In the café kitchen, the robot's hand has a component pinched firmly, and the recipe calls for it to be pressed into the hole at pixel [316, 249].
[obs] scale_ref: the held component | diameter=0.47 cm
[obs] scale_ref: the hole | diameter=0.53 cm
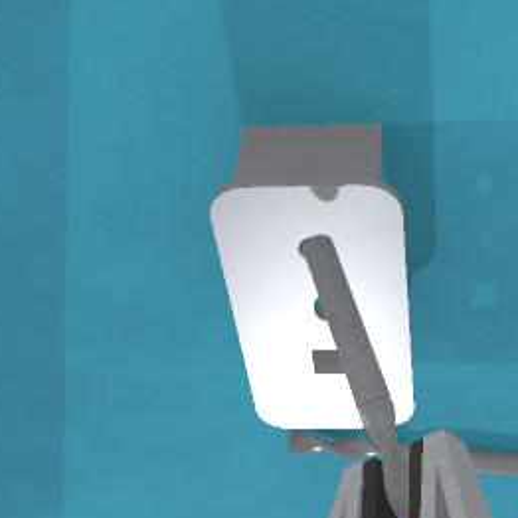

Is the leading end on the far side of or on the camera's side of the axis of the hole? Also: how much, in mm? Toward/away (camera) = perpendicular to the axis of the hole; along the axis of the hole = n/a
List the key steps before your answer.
Leading end at x=316, y=243, hole at x=316, y=249
Gap along the axis ≈ 3.8 mm
Pushed straight in, it lands at x=318, y=224
Its miss has a component of 25.0 px towards the camera
Scale that way ≈ 4.3 px/mm
Offset = 25.0 / 4.3 = 5.8 mm
Final answer: 5.8 mm to the camera's side

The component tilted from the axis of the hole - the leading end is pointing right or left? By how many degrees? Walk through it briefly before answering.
Leading end at x=316, y=243
30 mm back along its center line: x=376, y=410
If it were straight, that would be at x=297, y=420
The difference has a component of 78.2 px right
At about 7.76 px/mm, that's 78.2 / 7.76 = 10.1 mm
Its rear end leans asin(10.1 / 30) = 20° that way, so its leading end points left
Final answer: 20° left
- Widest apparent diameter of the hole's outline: 34 px
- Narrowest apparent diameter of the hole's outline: 22 px
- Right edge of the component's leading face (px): x=328, y=241
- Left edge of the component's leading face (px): x=304, y=245
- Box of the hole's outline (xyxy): [300, 238, 333, 260]
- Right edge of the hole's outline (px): x=333, y=251
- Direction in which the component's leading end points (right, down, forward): [-0.34, -0.61, 0.72]
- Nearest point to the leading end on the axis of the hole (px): x=314, y=268
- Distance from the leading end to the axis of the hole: 5.8 mm
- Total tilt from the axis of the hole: 20°
